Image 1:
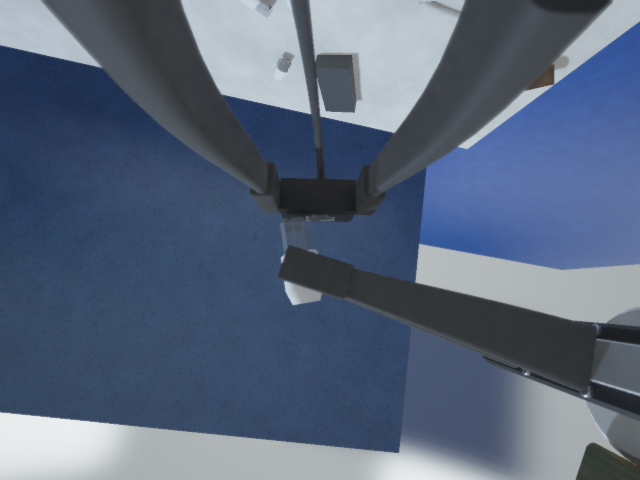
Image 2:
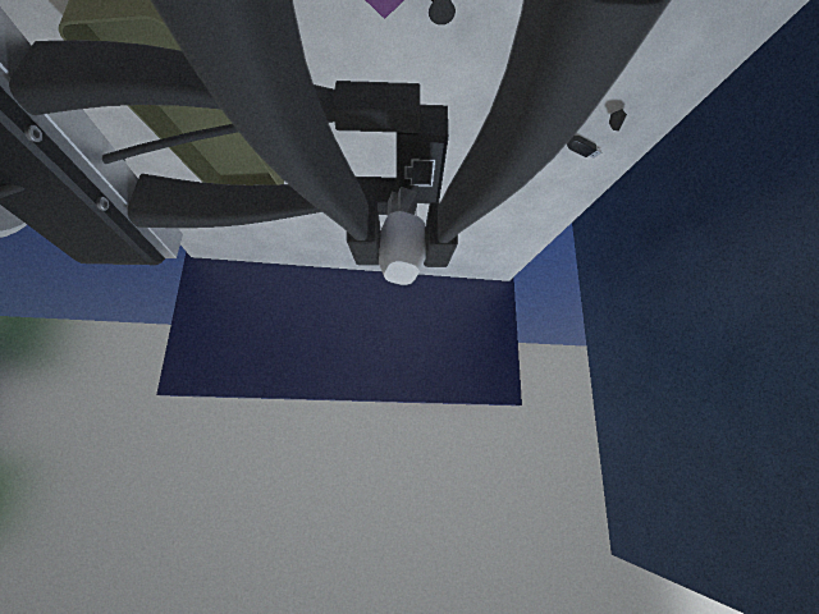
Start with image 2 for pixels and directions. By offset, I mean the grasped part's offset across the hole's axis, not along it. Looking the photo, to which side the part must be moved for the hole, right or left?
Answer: Right

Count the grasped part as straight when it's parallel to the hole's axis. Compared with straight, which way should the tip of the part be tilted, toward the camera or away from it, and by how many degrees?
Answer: Toward the camera, 10.4°

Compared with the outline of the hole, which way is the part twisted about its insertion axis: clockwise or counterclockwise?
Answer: It's twisted clockwise.

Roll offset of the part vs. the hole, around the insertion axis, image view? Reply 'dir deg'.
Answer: cw 19.9

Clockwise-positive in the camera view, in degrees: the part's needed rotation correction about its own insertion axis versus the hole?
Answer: -19.9°

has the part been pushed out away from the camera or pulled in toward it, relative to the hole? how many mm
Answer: pushed out away from the camera, 12 mm
